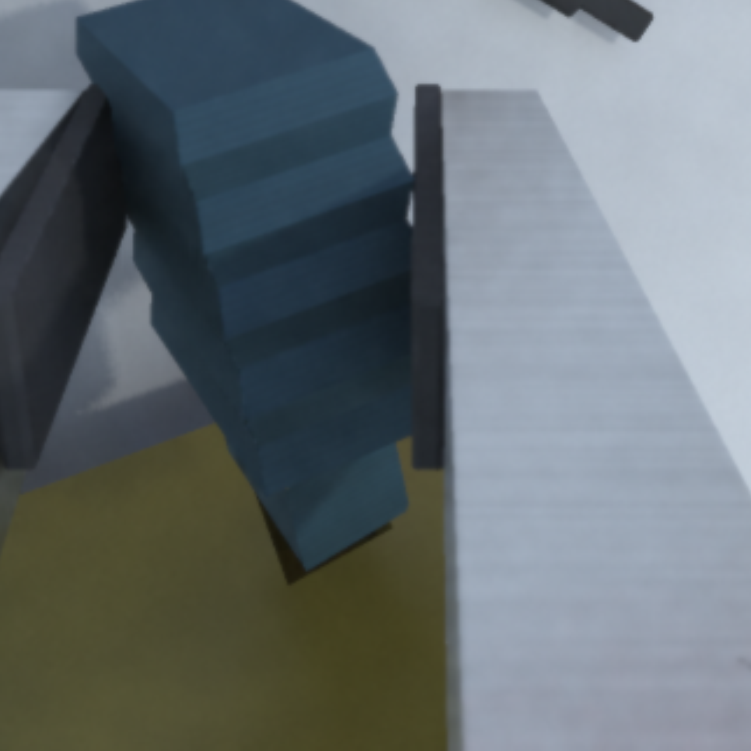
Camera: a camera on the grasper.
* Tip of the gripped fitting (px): (320, 490)
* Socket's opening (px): (316, 496)
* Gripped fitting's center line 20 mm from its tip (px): (267, 265)
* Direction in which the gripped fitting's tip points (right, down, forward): [0.17, 0.92, 0.36]
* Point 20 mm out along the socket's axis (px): (257, 301)
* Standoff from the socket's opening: 6.5 mm
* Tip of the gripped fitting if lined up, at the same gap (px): (298, 436)
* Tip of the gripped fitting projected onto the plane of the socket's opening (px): (339, 552)
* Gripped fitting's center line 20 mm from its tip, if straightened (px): (256, 277)

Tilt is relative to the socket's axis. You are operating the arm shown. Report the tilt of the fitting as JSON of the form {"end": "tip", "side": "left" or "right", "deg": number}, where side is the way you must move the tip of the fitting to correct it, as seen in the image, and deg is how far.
{"end": "tip", "side": "right", "deg": 2.7}

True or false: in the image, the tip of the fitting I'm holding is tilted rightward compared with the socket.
False

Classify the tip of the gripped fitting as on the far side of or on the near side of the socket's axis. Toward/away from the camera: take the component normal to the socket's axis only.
Near side

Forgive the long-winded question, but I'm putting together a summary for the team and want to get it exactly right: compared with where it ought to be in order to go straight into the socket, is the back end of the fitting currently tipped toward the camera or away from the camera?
Away

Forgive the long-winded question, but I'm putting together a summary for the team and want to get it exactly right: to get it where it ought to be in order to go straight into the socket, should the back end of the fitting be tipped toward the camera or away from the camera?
Toward

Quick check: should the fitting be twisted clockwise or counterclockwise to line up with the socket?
clockwise
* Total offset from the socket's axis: 7.5 mm
